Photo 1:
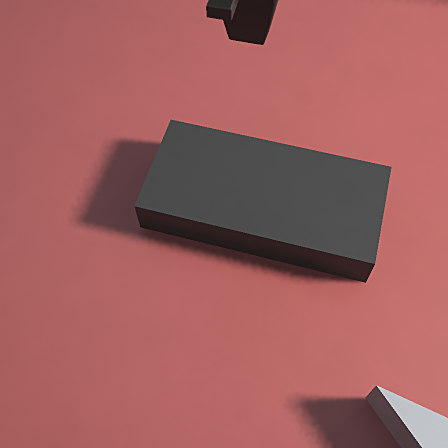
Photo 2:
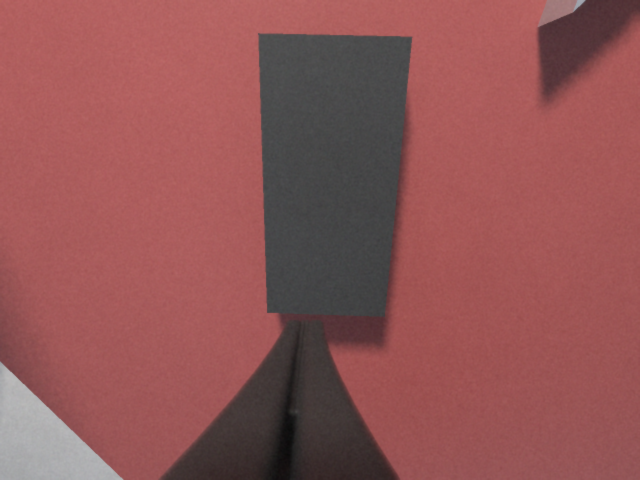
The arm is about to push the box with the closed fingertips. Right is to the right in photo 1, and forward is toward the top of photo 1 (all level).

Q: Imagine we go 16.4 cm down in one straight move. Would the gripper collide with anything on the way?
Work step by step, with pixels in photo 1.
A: Path of the gripper's tip: (247, 37) to (243, 204)
Height above the table: 15.3 cm to -1.2 cm
After 12.4 cm, a finger hits the box at (256, 176).
Answer: Yes
